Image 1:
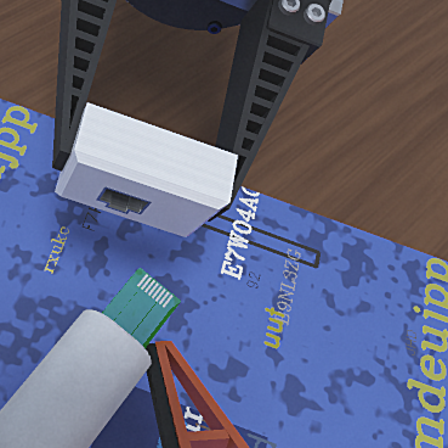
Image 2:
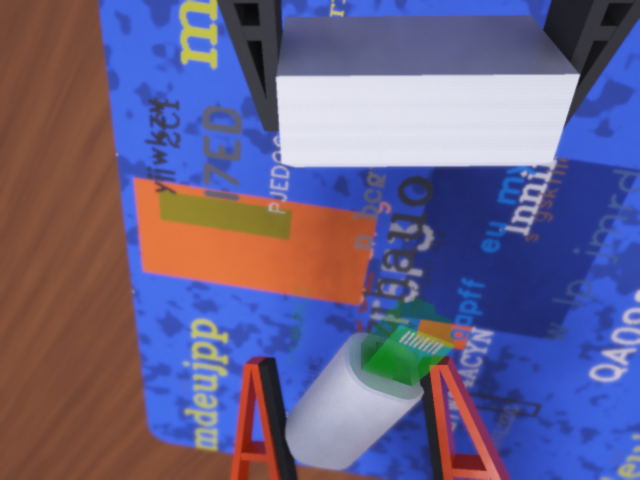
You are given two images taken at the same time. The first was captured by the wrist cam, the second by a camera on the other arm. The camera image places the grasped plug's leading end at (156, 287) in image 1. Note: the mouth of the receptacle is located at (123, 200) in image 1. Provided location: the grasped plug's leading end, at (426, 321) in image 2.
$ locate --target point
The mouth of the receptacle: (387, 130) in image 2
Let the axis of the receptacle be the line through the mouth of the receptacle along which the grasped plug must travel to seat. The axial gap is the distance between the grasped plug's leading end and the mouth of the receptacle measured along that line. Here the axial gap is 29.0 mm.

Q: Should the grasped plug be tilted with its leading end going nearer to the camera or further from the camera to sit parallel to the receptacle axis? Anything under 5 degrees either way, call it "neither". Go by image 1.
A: Nearer
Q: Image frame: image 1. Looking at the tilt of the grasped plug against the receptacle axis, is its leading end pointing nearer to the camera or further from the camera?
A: Further
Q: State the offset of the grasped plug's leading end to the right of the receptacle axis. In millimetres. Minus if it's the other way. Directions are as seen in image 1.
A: 12
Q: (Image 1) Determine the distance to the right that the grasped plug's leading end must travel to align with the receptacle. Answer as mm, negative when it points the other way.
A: -12
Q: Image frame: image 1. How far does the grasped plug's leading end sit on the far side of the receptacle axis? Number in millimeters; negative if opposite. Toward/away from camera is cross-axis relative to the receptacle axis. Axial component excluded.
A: -16
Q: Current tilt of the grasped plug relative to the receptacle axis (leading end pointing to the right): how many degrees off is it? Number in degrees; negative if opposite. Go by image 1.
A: 24
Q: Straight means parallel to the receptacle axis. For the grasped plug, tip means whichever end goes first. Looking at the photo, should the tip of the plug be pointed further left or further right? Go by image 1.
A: It should be pointed further left.
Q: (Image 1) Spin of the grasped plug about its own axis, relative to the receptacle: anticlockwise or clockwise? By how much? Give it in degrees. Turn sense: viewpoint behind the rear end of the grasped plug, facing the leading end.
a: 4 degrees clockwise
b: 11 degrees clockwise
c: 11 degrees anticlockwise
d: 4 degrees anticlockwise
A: d
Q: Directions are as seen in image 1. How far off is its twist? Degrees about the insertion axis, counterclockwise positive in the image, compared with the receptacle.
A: +4
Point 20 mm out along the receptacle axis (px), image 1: (107, 267)
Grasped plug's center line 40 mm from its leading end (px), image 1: (43, 429)
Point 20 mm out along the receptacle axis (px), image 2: (380, 219)
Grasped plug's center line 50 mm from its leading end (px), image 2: (315, 443)
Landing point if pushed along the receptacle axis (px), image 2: (449, 194)
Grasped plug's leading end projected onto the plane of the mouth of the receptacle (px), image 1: (178, 177)
